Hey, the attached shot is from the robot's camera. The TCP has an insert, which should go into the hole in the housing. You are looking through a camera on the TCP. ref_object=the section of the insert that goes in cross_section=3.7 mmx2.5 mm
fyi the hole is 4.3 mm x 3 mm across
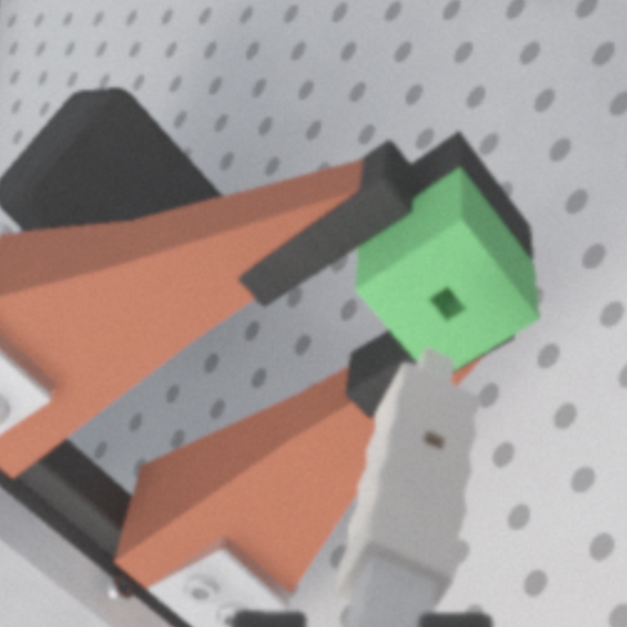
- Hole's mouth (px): [447, 304]
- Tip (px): [436, 360]
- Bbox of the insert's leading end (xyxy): [417, 345, 454, 375]
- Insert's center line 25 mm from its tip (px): [416, 469]
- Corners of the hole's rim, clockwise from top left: [428, 299], [448, 286], [467, 310], [447, 322]
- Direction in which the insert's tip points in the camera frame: [0.15, -0.62, 0.77]

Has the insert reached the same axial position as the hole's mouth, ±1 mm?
No
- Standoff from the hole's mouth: 14.4 mm
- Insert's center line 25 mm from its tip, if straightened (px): [436, 499]
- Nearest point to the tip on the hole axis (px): [449, 372]
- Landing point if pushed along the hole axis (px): [435, 292]

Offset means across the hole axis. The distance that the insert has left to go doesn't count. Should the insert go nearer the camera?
No

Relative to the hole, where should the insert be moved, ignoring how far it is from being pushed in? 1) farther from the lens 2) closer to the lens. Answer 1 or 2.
1

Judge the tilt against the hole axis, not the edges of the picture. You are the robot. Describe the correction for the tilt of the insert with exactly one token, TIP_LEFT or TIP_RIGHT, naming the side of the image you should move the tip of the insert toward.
TIP_LEFT

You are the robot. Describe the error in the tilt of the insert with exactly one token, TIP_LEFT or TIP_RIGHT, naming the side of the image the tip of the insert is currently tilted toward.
TIP_RIGHT

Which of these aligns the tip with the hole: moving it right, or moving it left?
Right

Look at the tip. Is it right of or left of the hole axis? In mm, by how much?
1.5 mm left

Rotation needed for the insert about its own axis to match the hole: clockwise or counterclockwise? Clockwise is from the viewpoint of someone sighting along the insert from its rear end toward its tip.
Clockwise

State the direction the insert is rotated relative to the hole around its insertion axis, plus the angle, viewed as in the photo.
counterclockwise, 28°

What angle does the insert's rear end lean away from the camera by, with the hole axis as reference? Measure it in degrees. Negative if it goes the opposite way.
-9

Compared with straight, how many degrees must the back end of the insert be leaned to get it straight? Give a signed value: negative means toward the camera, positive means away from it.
+9°
